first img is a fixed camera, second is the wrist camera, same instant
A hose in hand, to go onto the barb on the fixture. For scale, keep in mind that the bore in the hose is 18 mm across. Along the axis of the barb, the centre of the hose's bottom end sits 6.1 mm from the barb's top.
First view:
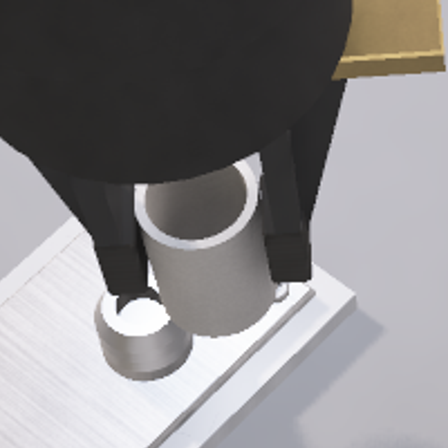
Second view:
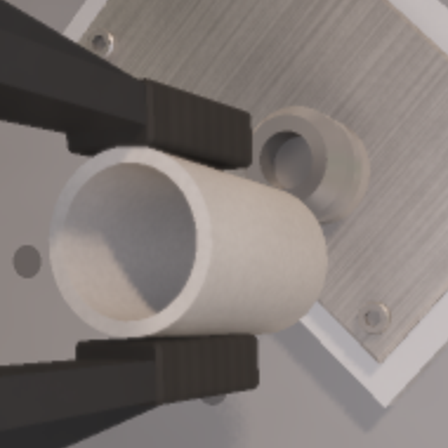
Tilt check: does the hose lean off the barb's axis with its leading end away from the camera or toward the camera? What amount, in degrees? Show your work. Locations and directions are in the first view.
Leading end at (219,287)
30 mm back along its center line: (196,198)
If it were straight, that would be at (201,194)
The difference has a component of 2.7 px toward the camera
At about 4.69 px/mm, that's 2.7 / 4.69 = 0.6 mm
Its rear end leans asin(0.6 / 30) = 1° that way, so its leading end points away from the camera
Final answer: Away, 1°
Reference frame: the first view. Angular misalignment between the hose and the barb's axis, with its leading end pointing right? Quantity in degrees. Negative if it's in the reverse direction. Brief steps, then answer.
Leading end at (219,287)
30 mm back along its center line: (196,198)
If it were straight, that would be at (201,194)
The difference has a component of 5.6 px left
At about 5.78 px/mm, that's 5.6 / 5.78 = 1.0 mm
Its rear end leans asin(1.0 / 30) = 2° that way, so its leading end points right
Final answer: 2
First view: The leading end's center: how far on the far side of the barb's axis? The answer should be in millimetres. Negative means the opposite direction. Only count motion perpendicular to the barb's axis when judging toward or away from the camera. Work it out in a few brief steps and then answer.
The first view: leading end at (219,287), barb at (138,304)
The second view: leading end at (260,261), barb at (285,159)
Let g be the gap along the axis, d the offset away from the first view's camera, and s the offset to the right in the first view
s ≈ 15.2 mm
In the first view it looks -0.5 mm out along the axis: 0.55 g + 0.84 d - 0.02 s = -0.5
In the second view it looks -0.9 mm out along the axis: 0.46 g - 0.77 d - 0.45 s = -0.9
Solving: g = 6.0 mm, d = -4.1 mm
Final answer: -4.1
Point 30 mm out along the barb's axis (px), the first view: (116,213)
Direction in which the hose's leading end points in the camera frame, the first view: [0.04, 0.51, 0.86]
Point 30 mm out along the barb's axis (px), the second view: (174,120)
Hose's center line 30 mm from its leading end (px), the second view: (131,242)
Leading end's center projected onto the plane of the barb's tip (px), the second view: (279,262)
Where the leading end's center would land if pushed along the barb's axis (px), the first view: (222,305)
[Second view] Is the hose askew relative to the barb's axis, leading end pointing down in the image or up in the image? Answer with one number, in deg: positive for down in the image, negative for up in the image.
1
